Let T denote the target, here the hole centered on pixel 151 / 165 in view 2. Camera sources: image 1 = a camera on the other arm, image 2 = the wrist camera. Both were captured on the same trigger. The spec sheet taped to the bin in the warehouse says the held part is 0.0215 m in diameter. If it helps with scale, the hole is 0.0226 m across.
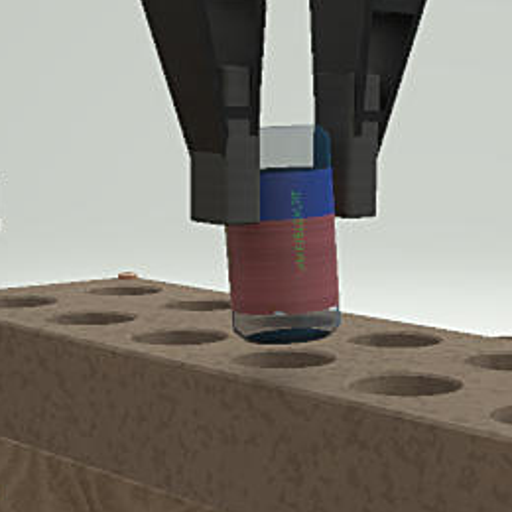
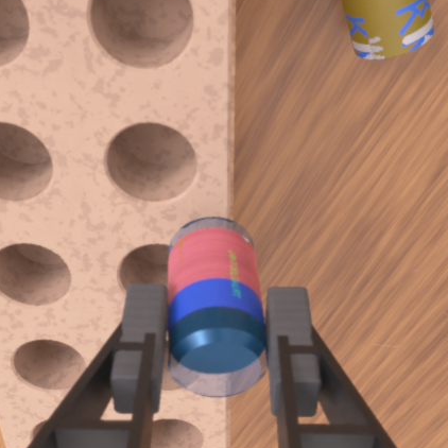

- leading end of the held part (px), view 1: [287, 336]
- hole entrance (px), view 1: [404, 383]
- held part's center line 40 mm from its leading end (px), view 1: [273, 133]
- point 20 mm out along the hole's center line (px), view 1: [406, 284]
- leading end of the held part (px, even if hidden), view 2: [211, 245]
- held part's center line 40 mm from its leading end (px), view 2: [218, 366]
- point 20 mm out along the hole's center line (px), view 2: [144, 209]
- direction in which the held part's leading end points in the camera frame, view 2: [-0.05, -0.63, 0.77]
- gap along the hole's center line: 8.9 mm
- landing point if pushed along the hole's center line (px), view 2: [211, 225]
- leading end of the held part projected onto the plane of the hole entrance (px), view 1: [287, 379]
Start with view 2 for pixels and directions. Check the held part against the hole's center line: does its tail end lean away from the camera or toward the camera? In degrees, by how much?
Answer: away, 2°
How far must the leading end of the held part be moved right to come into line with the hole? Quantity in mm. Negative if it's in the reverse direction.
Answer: -16.8
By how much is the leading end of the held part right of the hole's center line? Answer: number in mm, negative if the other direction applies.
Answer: 16.8
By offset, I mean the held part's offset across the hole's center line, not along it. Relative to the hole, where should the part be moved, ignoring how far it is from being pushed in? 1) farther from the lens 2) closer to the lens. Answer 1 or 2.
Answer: 2
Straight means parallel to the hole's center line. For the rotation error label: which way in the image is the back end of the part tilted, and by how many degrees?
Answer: Right, 4°
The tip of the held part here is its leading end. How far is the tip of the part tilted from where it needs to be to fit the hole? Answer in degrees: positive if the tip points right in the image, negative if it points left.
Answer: -4°
